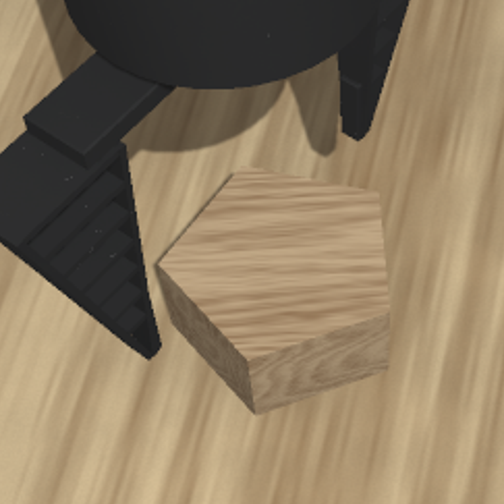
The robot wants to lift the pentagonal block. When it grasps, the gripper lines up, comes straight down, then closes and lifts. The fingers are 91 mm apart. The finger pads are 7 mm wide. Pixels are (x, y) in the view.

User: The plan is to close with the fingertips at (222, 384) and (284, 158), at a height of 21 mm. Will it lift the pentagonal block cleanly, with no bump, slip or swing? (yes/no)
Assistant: yes
